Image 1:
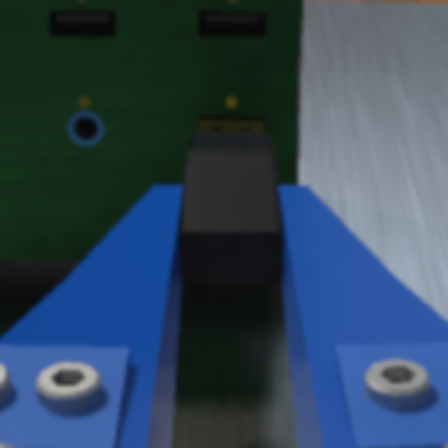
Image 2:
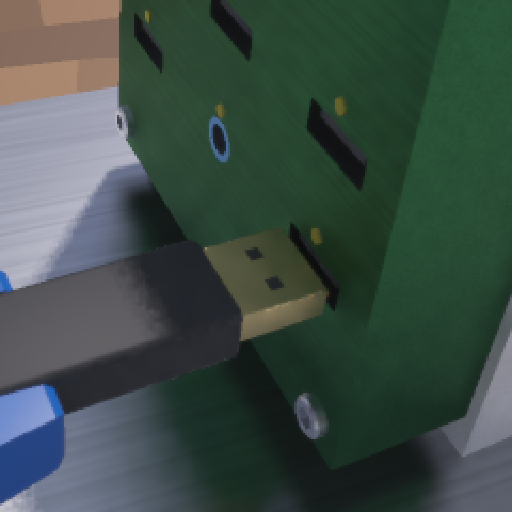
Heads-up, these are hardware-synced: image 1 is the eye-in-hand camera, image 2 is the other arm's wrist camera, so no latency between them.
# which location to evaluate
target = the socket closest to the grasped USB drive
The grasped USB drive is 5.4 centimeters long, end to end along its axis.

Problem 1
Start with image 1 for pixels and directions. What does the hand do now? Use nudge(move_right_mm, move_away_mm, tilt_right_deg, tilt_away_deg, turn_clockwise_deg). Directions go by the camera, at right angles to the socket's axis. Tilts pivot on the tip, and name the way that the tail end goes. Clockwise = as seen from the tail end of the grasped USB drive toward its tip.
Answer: nudge(0.0, 0.0, 0, 0, 0)
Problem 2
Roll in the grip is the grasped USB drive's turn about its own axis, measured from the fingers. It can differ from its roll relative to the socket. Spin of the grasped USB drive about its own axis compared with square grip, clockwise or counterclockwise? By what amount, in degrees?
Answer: 0.0°
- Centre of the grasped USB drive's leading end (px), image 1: (231, 131)
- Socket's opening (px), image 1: (231, 129)
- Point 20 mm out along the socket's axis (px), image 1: (230, 166)
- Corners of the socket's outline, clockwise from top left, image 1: (198, 116), (264, 116), (264, 141), (198, 141)
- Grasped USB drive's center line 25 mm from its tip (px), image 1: (231, 180)
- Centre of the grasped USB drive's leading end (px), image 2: (302, 268)
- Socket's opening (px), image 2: (312, 265)
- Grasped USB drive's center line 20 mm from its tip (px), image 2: (155, 314)
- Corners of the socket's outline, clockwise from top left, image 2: (291, 220), (340, 286), (334, 313), (286, 247)
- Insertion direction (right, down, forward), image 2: [0.90, -0.21, 0.39]
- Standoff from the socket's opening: 1.4 mm
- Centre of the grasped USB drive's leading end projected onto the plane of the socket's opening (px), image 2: (312, 265)
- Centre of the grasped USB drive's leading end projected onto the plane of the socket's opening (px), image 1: (231, 129)
